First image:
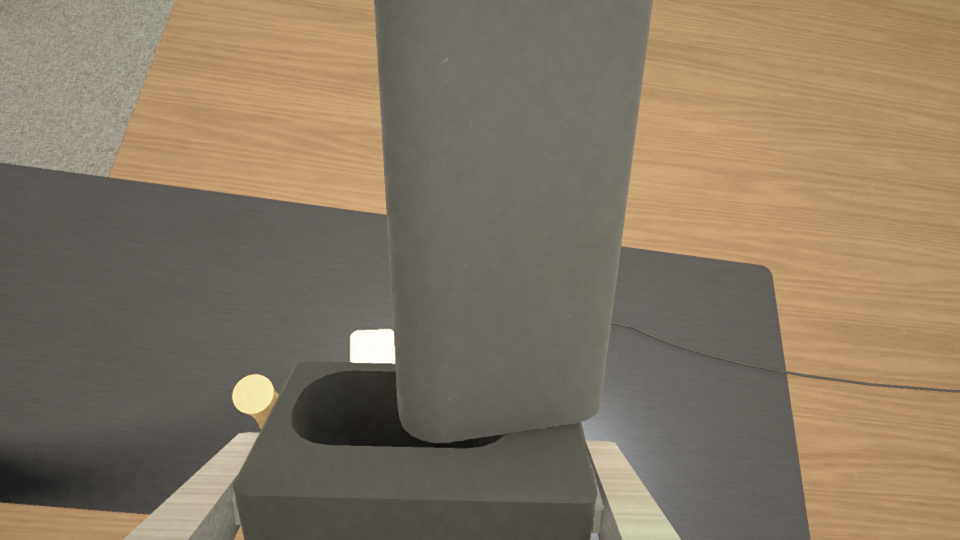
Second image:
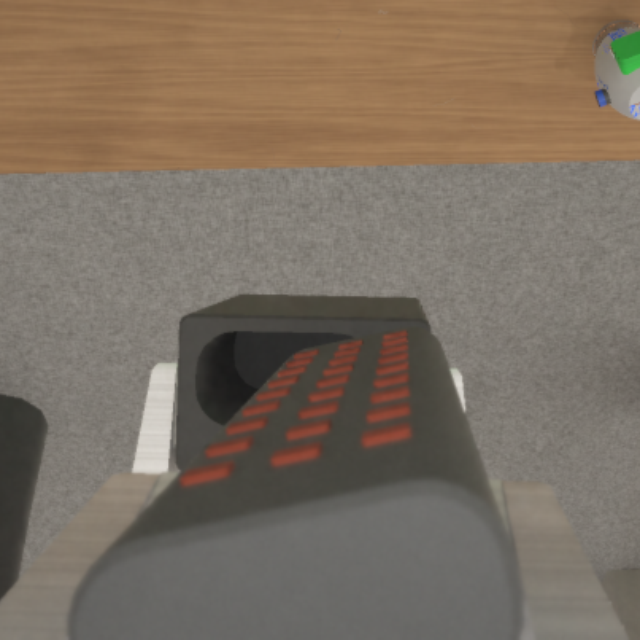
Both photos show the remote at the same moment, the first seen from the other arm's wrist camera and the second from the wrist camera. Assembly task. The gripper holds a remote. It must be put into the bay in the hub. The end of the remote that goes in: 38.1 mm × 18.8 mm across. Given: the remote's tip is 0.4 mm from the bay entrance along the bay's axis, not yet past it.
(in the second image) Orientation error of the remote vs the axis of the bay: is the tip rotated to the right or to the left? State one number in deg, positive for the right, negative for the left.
1
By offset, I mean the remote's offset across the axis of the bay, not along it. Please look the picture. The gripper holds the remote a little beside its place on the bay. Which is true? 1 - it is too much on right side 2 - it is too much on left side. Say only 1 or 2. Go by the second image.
1
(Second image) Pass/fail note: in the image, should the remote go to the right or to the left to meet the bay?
To the left
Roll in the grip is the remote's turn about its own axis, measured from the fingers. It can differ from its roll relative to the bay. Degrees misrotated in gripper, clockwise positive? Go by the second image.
-13°
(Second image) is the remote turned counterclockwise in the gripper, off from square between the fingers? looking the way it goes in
yes
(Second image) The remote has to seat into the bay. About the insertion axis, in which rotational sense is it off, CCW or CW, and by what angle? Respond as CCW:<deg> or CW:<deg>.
CCW:13
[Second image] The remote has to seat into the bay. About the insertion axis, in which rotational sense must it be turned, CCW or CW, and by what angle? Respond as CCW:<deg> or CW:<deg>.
CW:13
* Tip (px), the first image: (499, 403)
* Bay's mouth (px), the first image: (404, 406)
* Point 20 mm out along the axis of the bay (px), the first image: (401, 313)
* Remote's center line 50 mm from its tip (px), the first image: (509, 139)
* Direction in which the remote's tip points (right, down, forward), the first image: [-0.01, 0.90, 0.43]
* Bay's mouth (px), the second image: (285, 380)
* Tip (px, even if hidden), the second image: (364, 377)
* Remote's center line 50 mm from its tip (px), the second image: (351, 422)
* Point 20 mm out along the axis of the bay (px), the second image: (274, 395)
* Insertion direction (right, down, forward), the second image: [-0.01, 0.03, 1.00]
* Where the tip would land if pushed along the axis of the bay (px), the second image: (364, 377)
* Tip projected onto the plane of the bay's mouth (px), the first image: (499, 405)
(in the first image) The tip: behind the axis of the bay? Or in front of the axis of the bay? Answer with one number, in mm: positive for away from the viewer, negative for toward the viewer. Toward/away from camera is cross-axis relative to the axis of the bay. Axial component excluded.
0.2
